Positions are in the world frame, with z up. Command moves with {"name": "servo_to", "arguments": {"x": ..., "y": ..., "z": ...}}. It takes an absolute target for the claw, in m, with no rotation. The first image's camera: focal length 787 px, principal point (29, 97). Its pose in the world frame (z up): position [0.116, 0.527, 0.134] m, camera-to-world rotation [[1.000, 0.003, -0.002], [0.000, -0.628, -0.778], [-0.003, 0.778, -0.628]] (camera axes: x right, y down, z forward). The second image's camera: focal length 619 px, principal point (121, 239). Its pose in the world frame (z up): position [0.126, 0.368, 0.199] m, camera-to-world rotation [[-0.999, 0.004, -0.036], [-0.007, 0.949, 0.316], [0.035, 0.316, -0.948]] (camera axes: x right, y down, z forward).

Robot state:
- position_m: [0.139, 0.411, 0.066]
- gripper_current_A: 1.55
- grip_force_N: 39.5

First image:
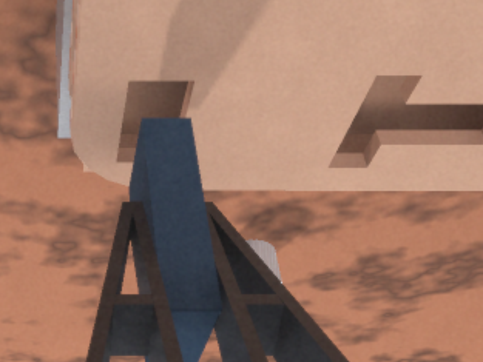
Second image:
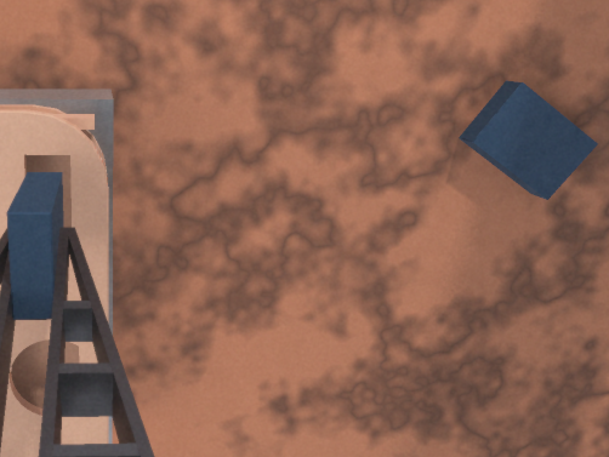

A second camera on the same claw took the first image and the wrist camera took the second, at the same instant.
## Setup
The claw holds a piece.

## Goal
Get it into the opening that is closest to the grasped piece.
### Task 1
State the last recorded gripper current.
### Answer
1.55 A
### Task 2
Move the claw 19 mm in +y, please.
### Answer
{"name": "servo_to", "arguments": {"x": 0.139, "y": 0.430, "z": 0.066}}
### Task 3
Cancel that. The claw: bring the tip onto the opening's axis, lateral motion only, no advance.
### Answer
{"name": "servo_to", "arguments": {"x": 0.139, "y": 0.410, "z": 0.066}}
